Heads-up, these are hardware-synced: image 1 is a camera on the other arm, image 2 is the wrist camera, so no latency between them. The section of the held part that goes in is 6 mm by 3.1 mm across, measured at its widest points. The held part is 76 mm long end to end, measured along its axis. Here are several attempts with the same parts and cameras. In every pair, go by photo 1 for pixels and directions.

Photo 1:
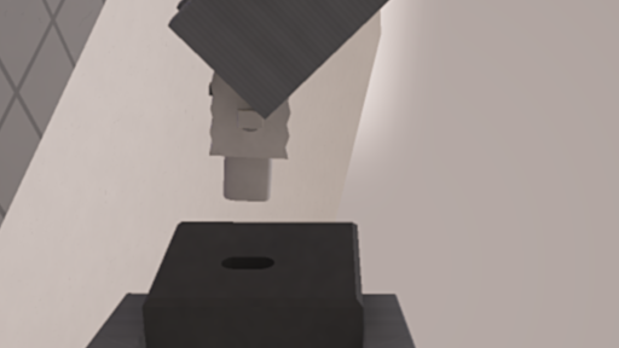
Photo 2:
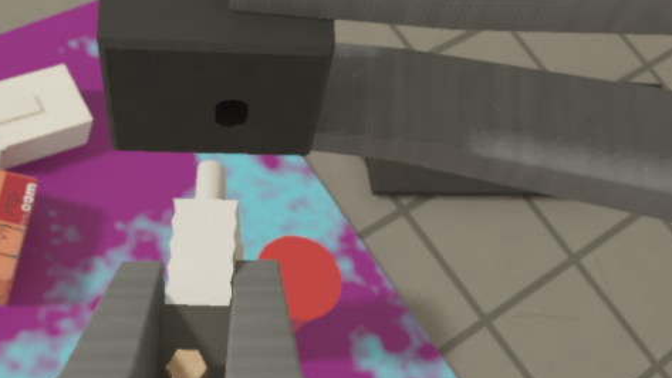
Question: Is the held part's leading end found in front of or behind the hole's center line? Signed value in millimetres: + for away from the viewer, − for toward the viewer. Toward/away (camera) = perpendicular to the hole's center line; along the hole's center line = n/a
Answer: 2
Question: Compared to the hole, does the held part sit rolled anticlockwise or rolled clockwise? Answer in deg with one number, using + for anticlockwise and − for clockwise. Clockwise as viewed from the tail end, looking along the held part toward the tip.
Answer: 5
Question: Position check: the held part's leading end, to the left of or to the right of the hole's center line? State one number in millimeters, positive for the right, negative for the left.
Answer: 0
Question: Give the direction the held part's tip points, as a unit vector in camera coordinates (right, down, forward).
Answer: [-0.07, 0.93, 0.36]

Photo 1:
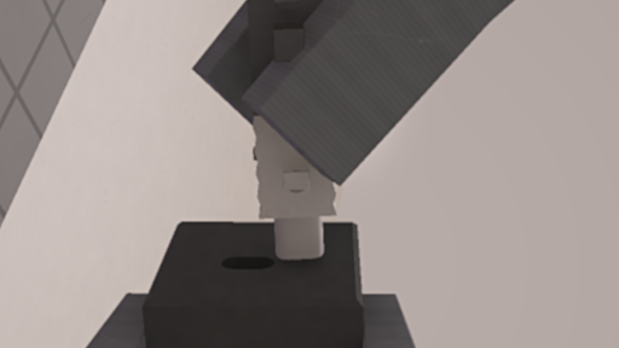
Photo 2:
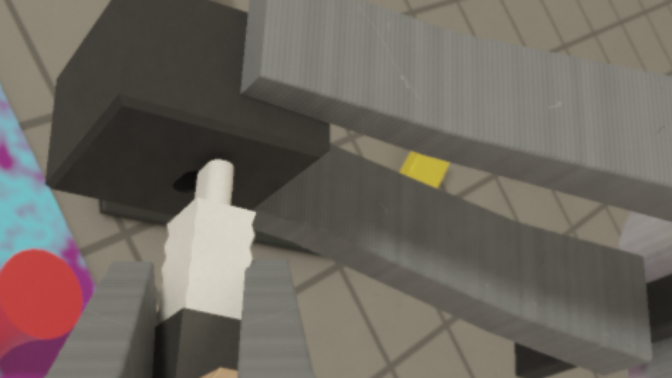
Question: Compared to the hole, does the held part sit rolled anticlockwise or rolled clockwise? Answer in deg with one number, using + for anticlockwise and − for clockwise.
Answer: 3
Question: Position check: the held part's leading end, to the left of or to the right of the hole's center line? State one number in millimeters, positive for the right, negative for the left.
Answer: 7
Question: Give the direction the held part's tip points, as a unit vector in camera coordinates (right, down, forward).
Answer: [0.03, 0.93, 0.37]

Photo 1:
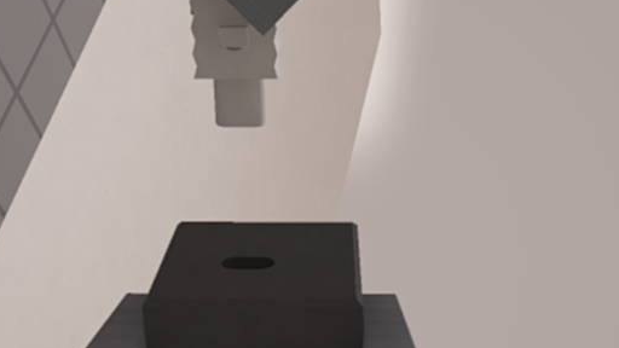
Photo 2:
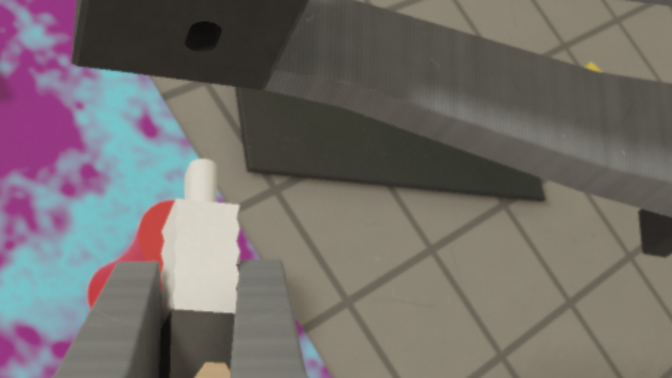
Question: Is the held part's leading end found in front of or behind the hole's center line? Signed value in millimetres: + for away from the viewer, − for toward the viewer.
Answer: 0
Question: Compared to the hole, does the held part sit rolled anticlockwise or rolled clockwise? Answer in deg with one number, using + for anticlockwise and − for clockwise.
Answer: 0
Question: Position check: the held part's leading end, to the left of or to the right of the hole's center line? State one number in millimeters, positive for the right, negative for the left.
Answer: 0
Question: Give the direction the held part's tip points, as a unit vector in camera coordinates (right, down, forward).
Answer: [0.00, 0.91, 0.41]

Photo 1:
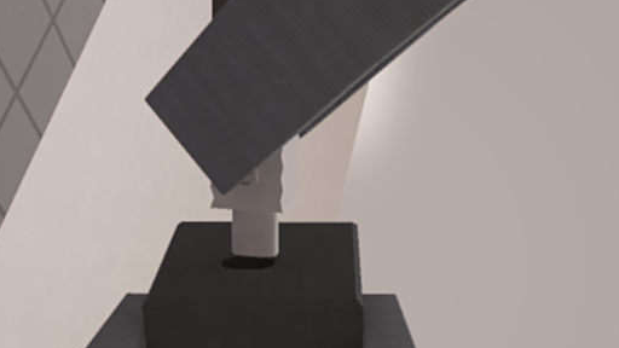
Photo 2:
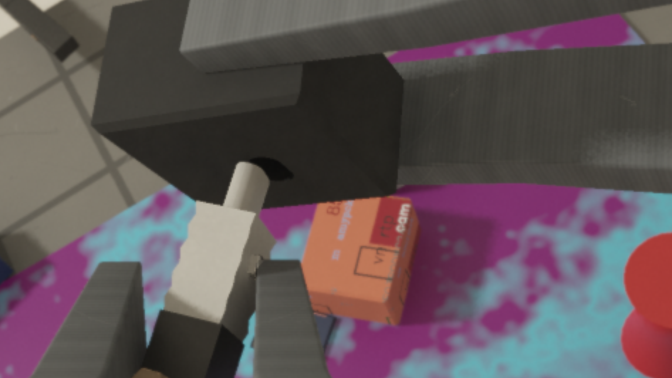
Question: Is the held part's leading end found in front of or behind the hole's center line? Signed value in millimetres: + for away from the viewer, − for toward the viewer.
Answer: 2
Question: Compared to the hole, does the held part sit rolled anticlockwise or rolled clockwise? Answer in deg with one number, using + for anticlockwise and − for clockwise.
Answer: -14
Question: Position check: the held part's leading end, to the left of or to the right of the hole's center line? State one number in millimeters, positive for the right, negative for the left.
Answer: 1
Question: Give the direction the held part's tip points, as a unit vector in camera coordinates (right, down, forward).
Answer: [-0.03, 0.97, 0.22]

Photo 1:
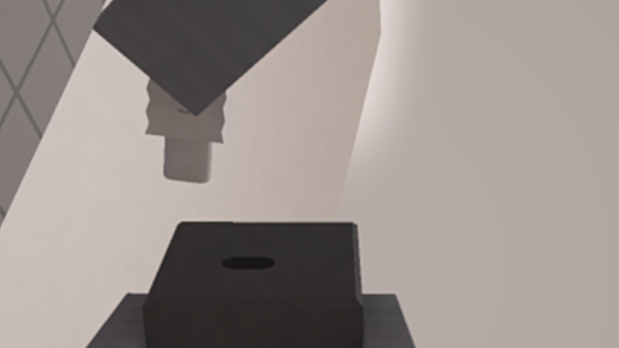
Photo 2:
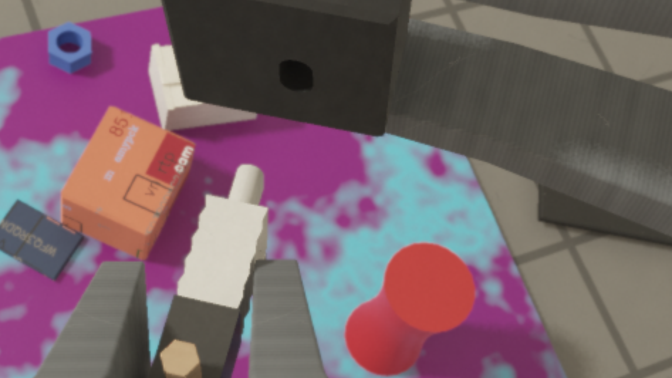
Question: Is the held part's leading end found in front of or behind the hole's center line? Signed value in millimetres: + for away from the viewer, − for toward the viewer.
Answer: 4
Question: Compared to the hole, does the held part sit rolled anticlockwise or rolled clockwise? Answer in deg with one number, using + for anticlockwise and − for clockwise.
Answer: -2
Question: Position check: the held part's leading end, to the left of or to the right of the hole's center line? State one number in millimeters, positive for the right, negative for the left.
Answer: -7
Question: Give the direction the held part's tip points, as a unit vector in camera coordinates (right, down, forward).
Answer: [-0.12, 0.90, 0.41]

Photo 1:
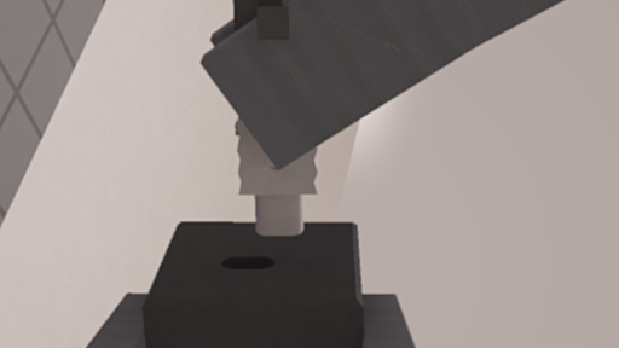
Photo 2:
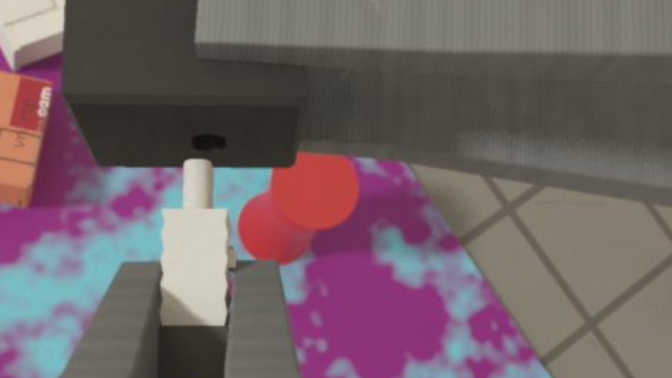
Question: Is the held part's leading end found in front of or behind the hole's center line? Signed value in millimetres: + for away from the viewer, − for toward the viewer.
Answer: 1
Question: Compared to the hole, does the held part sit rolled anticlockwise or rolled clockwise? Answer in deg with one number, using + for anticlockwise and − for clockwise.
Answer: 2
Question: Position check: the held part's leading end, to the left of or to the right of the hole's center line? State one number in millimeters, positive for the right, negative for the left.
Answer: 4
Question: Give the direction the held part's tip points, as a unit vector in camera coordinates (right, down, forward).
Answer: [0.00, 0.91, 0.41]
